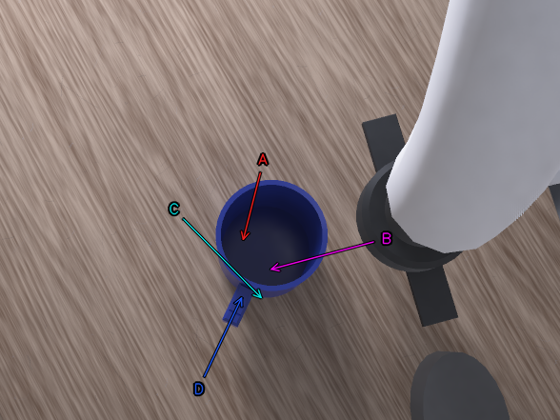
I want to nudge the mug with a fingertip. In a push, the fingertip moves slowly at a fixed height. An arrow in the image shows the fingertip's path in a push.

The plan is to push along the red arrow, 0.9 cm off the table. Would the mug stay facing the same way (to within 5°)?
No
